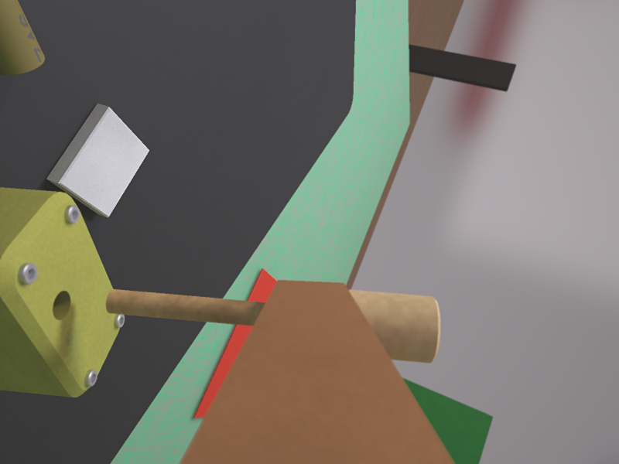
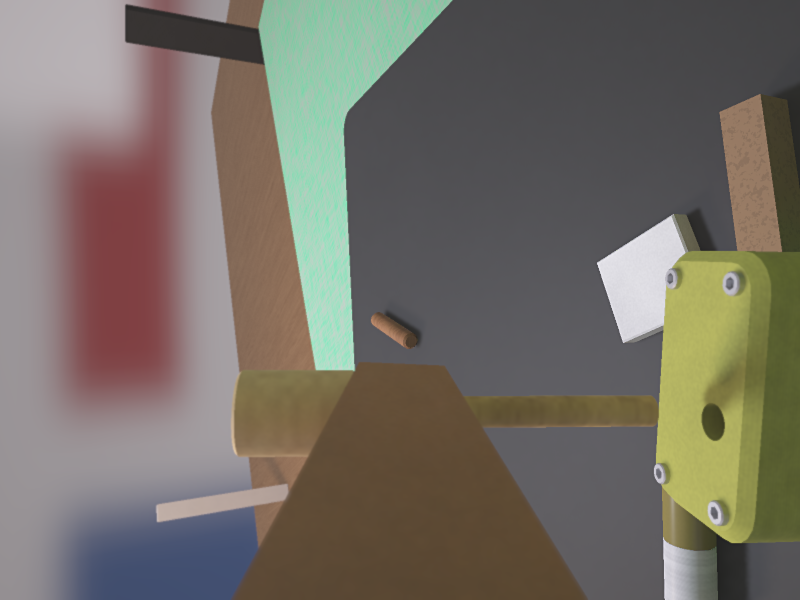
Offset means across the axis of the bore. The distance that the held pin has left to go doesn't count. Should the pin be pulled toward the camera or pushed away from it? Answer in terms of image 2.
pulled
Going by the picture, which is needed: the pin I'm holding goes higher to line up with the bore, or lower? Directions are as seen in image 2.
lower
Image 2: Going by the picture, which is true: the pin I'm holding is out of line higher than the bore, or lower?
higher
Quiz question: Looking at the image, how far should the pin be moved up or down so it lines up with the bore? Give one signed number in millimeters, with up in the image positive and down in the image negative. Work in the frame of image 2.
-2.0 mm
